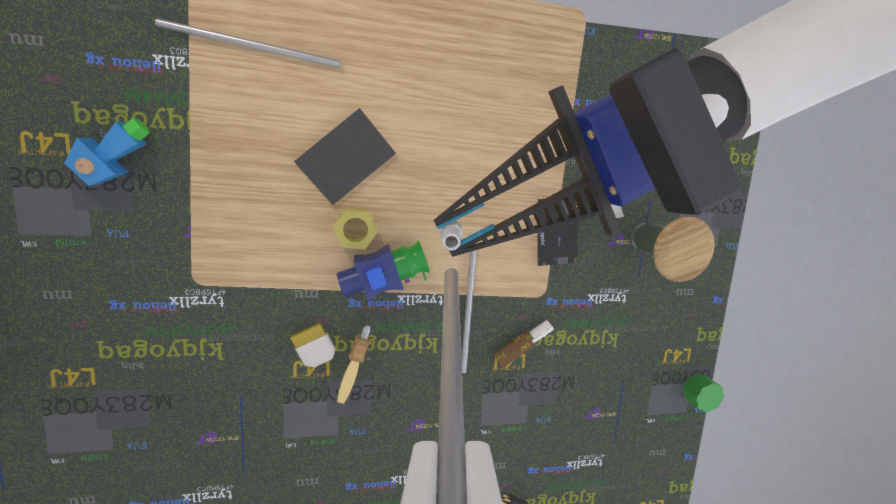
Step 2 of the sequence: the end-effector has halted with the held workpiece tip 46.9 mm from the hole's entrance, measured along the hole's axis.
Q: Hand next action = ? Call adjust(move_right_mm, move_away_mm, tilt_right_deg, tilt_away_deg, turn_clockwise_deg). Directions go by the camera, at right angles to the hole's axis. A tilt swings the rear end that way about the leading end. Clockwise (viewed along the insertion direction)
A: adjust(0.0, 0.0, 0, 0, 0)
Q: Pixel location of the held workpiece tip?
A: x=451, y=274
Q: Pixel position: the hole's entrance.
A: x=451, y=242
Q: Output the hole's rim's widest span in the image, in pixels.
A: 13
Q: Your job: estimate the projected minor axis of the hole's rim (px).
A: 12
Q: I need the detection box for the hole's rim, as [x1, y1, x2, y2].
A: [445, 236, 457, 248]
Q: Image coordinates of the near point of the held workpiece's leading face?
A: x=451, y=268
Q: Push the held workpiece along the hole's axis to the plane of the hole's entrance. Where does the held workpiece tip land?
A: x=451, y=242
